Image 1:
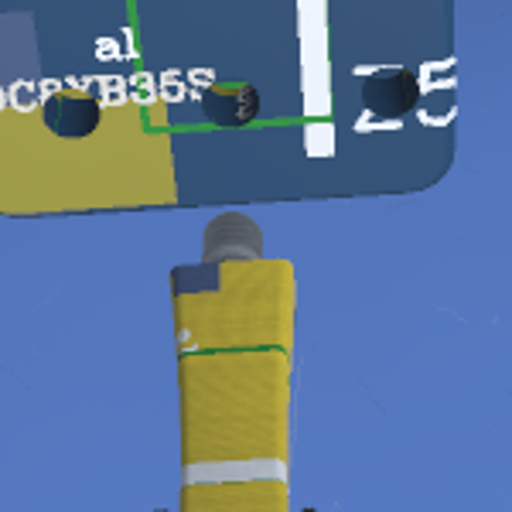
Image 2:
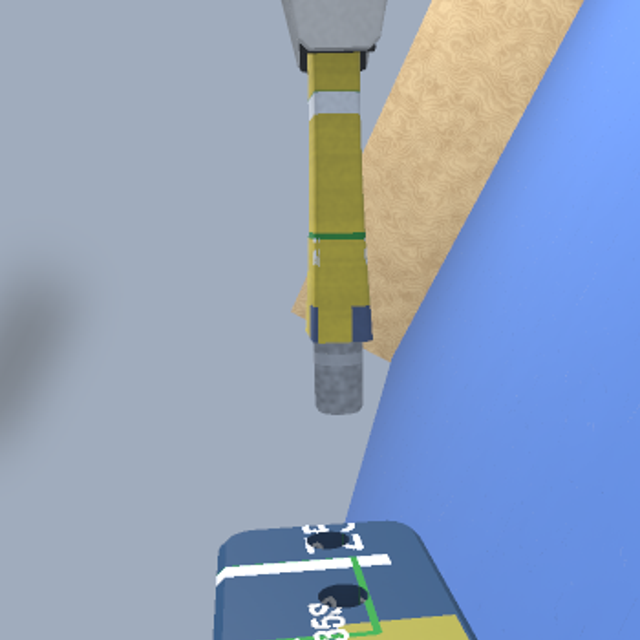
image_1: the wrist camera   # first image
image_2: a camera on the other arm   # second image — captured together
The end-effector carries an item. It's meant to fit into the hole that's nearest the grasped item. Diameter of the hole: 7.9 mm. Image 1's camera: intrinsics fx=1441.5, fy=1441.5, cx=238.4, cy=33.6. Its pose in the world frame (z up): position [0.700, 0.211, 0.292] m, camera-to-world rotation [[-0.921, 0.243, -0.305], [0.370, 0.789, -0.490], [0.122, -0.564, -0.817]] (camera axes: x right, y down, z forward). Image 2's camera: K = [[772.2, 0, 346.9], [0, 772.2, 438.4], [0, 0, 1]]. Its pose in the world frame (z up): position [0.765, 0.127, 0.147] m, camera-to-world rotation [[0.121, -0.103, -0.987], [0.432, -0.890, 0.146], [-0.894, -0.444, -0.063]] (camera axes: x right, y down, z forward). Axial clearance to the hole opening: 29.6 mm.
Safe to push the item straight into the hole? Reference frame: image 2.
Yes. It's lined up and straight, so slide it straight in.
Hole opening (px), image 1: (230, 102)
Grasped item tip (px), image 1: (232, 233)
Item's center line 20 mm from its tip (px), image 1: (233, 348)
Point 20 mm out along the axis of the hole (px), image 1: (231, 186)
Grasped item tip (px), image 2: (339, 409)
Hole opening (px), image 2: (343, 595)
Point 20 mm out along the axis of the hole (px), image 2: (339, 473)
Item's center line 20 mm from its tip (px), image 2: (336, 267)
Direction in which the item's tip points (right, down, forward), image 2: [0.02, 0.96, 0.28]
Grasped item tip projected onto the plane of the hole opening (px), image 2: (344, 595)
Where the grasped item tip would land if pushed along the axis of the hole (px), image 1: (231, 104)
